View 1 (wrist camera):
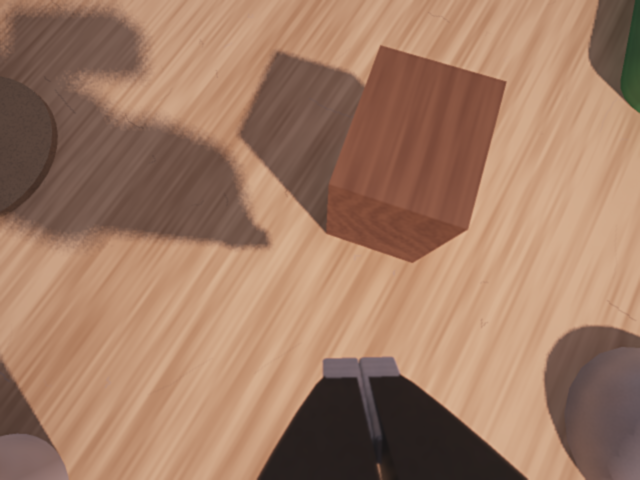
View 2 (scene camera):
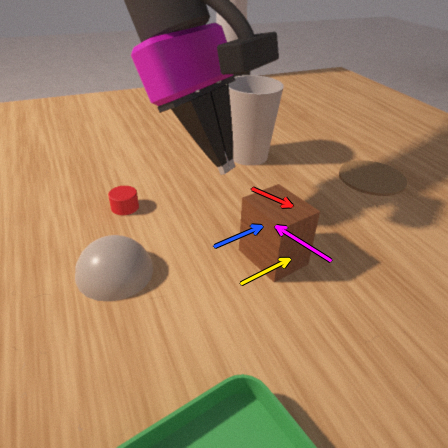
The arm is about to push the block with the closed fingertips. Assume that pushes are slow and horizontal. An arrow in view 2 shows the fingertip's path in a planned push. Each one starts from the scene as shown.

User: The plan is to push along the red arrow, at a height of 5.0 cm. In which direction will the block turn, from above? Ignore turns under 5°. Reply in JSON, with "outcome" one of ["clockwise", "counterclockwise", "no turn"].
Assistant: {"outcome": "clockwise"}

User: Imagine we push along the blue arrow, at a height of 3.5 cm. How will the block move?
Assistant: It slides, and turns clockwise by about 30° (seen from above).
